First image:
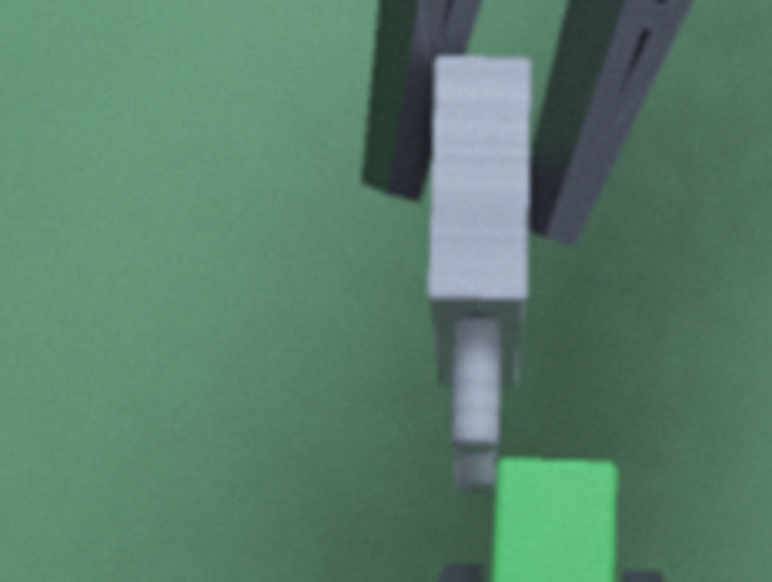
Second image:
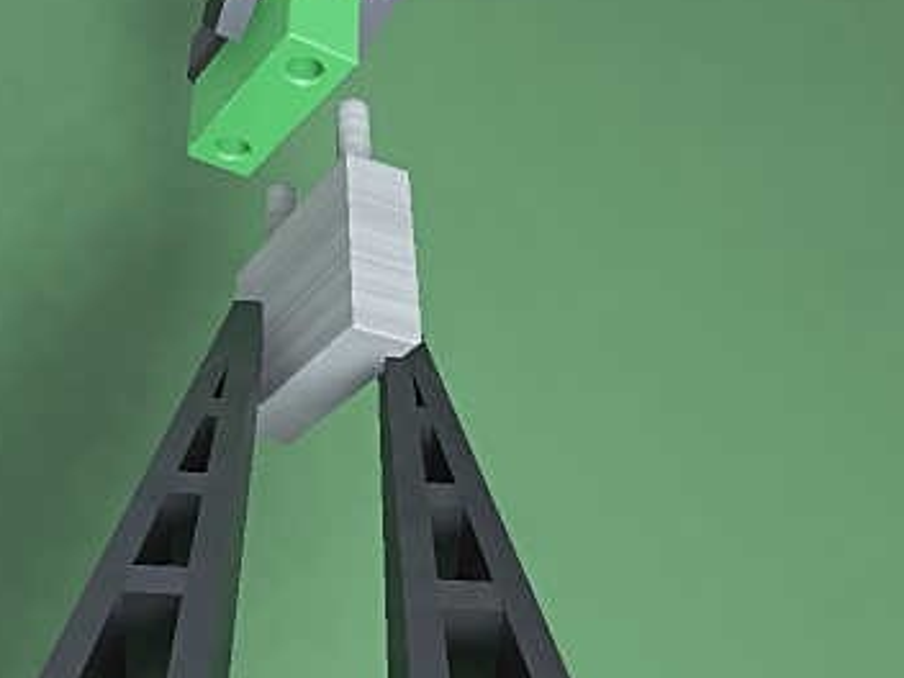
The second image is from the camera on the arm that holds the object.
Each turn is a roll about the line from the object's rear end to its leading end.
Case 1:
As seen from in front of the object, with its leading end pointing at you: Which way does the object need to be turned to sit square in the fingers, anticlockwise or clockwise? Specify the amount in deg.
27.6 degrees clockwise
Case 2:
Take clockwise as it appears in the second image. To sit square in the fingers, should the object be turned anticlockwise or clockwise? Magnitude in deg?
27.6 degrees anticlockwise
